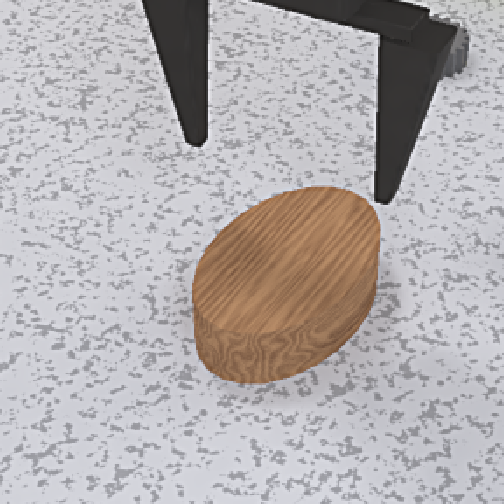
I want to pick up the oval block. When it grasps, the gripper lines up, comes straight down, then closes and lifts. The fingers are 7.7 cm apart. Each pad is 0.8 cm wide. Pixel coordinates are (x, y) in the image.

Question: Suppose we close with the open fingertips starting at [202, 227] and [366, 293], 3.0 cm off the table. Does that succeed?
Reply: No.
